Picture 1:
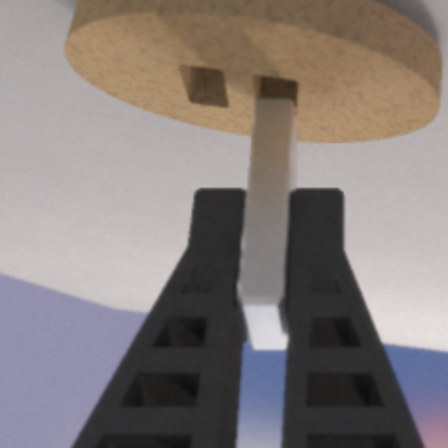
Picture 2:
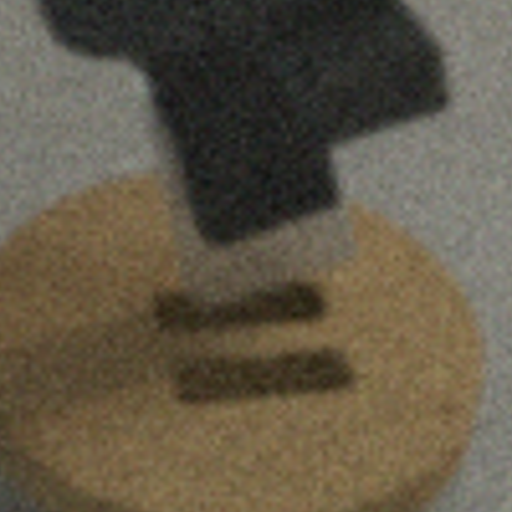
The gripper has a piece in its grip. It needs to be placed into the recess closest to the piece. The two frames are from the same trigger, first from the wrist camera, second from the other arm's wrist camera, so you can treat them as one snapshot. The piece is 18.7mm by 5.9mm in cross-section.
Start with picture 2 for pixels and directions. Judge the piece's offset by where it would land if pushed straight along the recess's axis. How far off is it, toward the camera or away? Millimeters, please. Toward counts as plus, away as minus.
-1.9 mm
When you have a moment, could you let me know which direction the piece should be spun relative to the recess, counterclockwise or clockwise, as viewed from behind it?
Clockwise
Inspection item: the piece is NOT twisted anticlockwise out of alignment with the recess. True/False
False
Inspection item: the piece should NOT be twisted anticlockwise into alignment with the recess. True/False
True
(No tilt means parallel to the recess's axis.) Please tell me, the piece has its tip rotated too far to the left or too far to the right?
Too far to the right.
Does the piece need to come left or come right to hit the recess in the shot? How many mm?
Left, 3.3 mm
